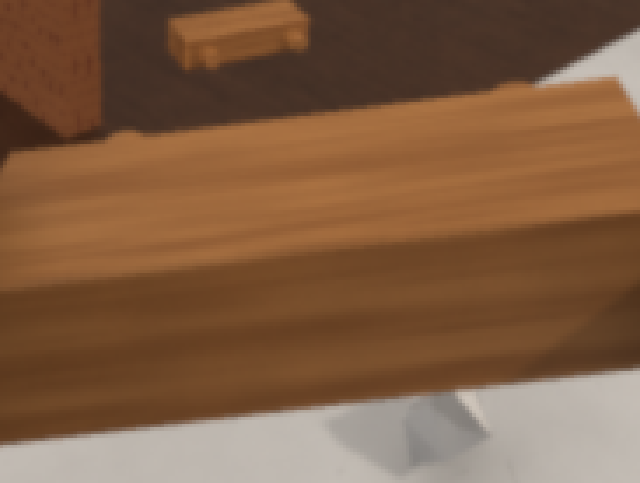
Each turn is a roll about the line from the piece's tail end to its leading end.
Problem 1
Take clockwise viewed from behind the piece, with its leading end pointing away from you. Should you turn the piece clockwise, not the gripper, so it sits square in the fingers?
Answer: Yes
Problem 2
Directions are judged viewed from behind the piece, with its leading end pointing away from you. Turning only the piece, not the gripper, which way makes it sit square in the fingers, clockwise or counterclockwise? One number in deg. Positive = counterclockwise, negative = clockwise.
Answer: -8
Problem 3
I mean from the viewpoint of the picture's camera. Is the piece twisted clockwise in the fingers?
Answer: No
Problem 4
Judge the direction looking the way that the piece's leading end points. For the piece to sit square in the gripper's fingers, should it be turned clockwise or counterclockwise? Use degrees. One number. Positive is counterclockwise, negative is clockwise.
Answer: -8
